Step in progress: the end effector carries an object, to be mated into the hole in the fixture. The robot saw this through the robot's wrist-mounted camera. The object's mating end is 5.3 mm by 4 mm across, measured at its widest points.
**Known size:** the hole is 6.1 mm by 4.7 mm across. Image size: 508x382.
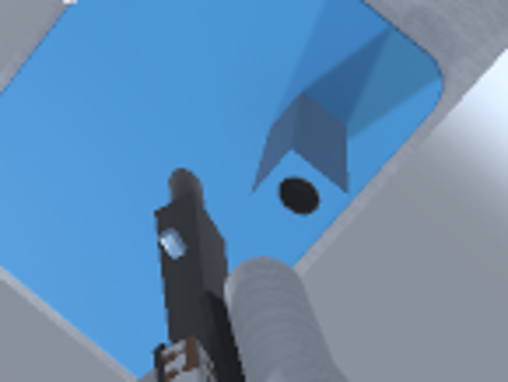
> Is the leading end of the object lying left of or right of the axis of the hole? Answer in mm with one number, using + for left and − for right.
13.9
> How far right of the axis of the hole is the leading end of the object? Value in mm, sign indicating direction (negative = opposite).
-13.9
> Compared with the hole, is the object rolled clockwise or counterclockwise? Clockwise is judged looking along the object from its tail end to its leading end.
Clockwise
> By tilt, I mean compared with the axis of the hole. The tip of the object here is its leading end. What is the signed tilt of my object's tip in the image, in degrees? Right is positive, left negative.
-8.9°
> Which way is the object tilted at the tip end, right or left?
Left
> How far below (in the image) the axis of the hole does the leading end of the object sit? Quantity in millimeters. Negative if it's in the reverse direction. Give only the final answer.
-6.3
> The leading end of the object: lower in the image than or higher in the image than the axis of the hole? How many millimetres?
Higher, 6.3 mm
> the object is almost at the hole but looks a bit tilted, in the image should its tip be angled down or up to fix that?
its tip should be angled down.
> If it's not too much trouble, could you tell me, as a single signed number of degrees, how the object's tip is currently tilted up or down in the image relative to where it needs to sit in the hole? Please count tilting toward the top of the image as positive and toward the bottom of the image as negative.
+7.0°
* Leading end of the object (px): [185, 186]
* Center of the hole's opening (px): [298, 195]
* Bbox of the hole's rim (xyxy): [279, 177, 318, 213]
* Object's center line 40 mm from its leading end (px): [200, 327]
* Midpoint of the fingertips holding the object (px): [209, 340]
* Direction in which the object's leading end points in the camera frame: [0.04, -0.32, 0.95]
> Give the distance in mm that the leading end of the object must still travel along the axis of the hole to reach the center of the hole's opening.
Unclear from nearly end-on: about 16 to 36 mm. A side view would settle it.
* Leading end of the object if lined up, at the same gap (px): [293, 238]
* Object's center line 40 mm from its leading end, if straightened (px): [138, 279]
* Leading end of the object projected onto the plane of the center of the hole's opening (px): [204, 149]
